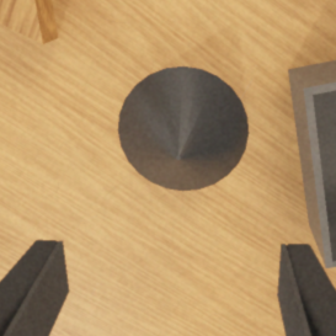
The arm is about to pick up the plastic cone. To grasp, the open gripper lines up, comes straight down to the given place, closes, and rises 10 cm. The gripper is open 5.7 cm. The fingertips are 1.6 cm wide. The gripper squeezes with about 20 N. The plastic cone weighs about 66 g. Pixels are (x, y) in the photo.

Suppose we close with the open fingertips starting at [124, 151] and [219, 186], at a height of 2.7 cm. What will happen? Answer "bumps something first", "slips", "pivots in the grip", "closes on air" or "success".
slips
